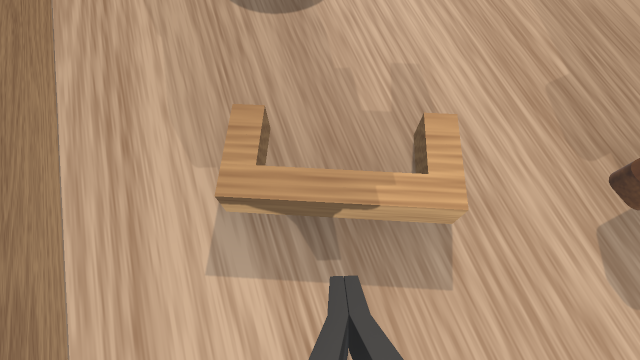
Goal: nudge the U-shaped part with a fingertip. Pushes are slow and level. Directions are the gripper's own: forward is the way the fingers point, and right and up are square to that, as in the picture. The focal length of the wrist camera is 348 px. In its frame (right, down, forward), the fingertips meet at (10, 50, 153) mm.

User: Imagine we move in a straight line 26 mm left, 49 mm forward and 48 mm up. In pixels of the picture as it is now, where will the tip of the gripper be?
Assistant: (285, 156)

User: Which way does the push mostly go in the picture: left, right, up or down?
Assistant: up

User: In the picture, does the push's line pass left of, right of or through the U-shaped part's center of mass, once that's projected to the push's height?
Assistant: Left of it

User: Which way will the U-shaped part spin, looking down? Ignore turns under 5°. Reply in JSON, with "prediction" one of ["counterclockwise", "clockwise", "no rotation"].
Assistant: {"prediction": "clockwise"}
